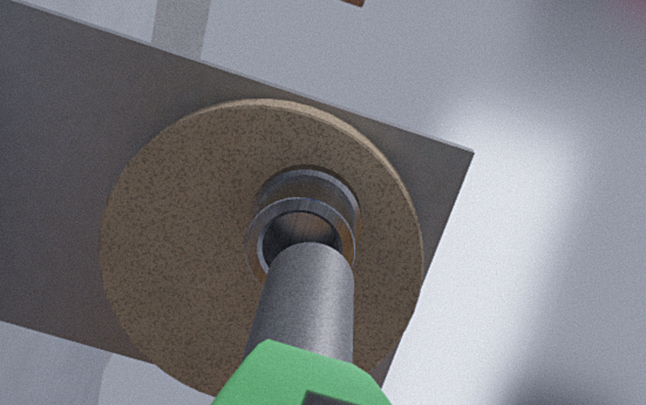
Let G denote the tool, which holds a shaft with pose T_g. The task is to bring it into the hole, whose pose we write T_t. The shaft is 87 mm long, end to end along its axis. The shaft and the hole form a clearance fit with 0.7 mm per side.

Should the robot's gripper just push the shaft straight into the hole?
No. Shift the shaft 4.7 mm left and 7.3 mm farther from the camera. Then guide it straight in.
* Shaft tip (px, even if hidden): (310, 279)
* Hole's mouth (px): (299, 250)
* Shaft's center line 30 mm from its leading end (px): (302, 334)
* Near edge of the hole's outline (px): (306, 214)
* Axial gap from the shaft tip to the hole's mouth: 36.2 mm
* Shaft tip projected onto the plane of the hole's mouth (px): (318, 232)
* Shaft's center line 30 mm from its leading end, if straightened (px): (302, 334)
